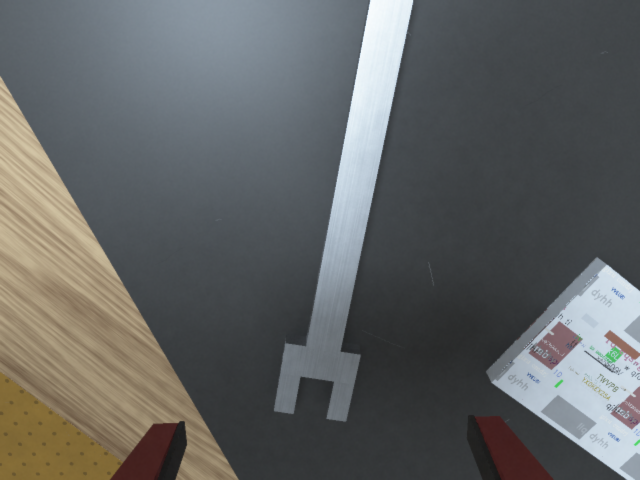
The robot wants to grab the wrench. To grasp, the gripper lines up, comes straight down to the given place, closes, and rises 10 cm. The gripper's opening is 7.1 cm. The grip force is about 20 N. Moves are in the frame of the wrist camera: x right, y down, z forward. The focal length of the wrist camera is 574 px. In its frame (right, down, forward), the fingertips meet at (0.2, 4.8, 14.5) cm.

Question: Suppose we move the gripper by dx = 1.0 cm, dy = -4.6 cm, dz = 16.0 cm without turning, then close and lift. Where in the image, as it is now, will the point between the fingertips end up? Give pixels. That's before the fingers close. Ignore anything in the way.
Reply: (342, 242)

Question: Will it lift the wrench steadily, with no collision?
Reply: Yes.
